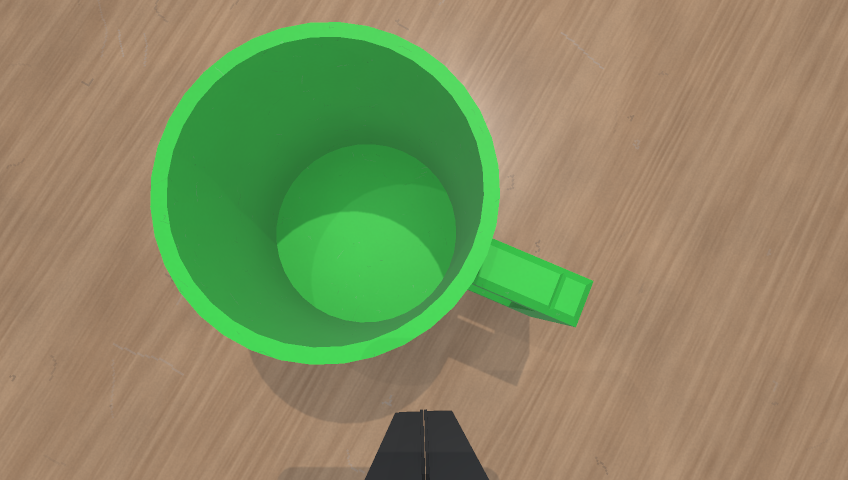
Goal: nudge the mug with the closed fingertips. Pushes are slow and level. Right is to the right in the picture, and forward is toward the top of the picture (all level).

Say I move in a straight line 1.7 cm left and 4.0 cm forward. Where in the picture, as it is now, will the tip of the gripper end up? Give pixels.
(369, 286)

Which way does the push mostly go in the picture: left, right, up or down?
up

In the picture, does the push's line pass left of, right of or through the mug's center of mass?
Left of it

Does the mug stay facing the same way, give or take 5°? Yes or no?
No

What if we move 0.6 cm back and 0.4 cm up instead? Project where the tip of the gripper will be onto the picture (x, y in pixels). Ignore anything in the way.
(424, 446)

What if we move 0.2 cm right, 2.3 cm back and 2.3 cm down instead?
(429, 471)
